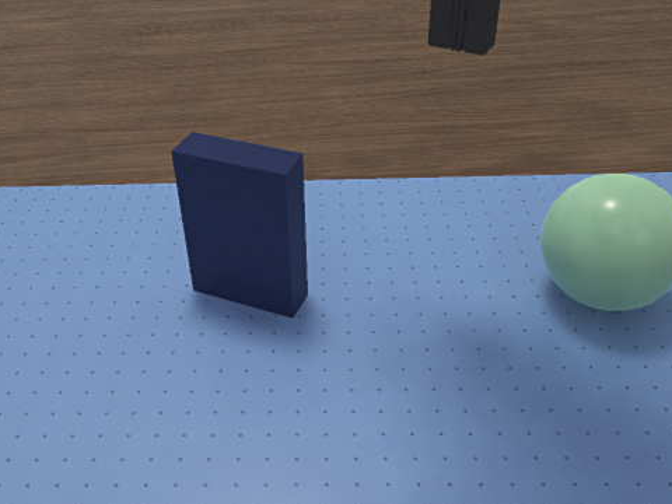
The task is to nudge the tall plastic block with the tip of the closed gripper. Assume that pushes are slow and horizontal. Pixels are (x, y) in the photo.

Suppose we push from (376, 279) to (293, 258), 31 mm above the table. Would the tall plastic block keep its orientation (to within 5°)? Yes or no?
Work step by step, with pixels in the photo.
In the photo, it goes mostly left.
The center of mass is at (243, 227). Projected to the push's height, it's at (245, 246).
The push's line passes through the center of mass.
Pushing left, through the center of mass, slides it with almost no turn.
Answer: Yes
